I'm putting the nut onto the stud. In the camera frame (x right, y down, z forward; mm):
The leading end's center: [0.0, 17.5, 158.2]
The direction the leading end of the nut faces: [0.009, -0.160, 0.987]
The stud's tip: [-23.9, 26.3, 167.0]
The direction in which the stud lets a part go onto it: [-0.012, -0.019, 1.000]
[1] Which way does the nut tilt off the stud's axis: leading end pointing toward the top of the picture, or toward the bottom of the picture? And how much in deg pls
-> 8.1 deg up
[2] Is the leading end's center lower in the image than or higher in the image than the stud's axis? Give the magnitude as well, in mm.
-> 9.0 mm higher
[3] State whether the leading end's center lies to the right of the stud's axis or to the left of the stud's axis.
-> right
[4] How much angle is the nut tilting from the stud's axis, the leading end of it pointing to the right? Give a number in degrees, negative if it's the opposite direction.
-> 1.2
